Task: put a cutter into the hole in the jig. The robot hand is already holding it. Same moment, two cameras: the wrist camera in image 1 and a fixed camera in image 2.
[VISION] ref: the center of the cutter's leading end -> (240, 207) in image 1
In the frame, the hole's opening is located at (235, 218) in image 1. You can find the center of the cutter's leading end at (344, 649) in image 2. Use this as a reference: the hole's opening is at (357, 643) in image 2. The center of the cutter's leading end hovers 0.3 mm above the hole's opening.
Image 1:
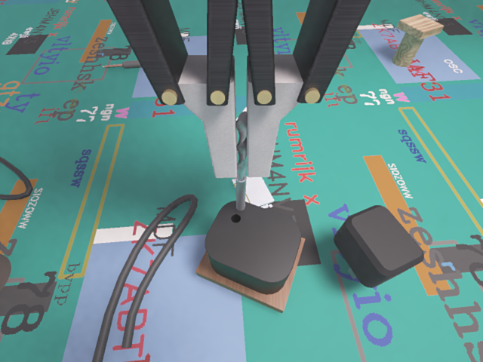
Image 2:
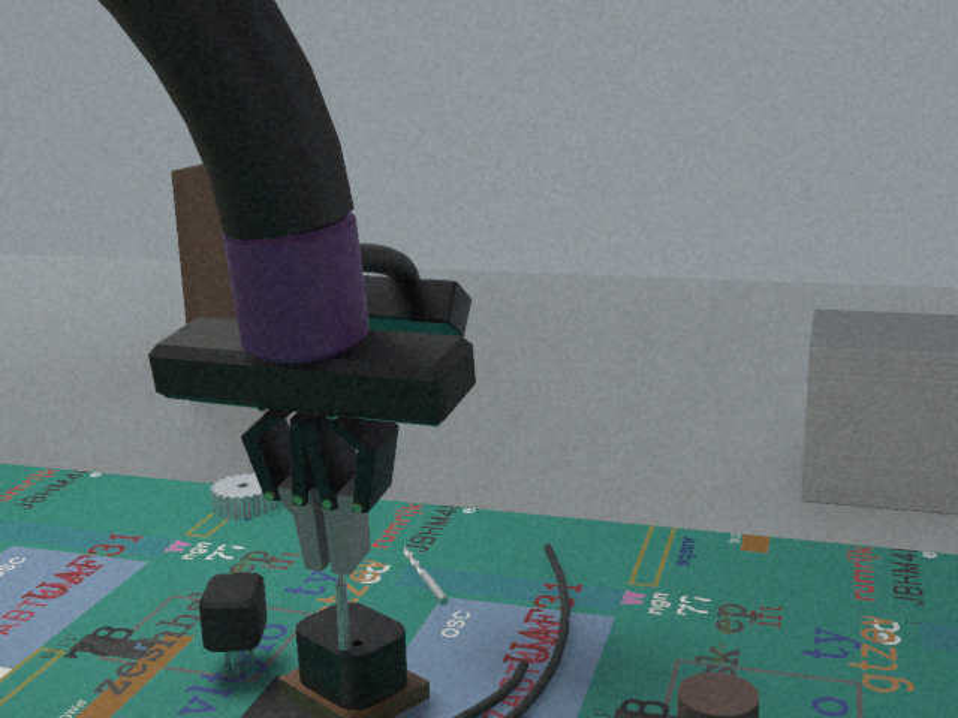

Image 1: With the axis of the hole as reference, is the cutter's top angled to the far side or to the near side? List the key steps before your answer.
If it were straight, the cutter would be seen about 29° from end-on
It's seen about 26° from end-on
Its top leans 29 - 26 = 3° to the near side, so its lower end points to the far side
Answer: near side
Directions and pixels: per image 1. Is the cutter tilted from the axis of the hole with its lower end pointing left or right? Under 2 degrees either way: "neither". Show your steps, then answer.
Lower end at (240, 207)
50 mm back along its center line: (241, 157)
If it were straight, that would be at (239, 152)
The difference has a component of 2.2 px right
At about 2.21 px/mm, that's 2.2 / 2.21 = 1.0 mm
Its top leans asin(1.0 / 50) = 1° that way, so its lower end points left
Answer: neither
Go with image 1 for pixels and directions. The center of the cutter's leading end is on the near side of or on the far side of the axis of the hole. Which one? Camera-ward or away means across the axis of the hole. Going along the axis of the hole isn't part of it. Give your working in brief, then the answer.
Image 1: lower end at (240, 207), hole at (235, 218)
Image 2: lower end at (344, 649), hole at (357, 643)
Let g be the gap along the axis, d the offset away from image 1's camera, and s the offset to the right in image 1
s ≈ 3.1 mm
In image 1 it looks 6.7 mm out along the axis: 0.45 g + 0.89 d - 0.02 s = 6.7
In image 2 it looks -2.3 mm out along the axis: 0.87 g - 0.44 d + 0.22 s = -2.3
Solving: g = 0.3 mm, d = 7.4 mm
Answer: far side
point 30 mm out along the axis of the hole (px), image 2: (353, 586)
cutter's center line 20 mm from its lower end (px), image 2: (342, 610)
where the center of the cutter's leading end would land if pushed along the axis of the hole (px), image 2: (344, 649)
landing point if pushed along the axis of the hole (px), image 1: (240, 207)
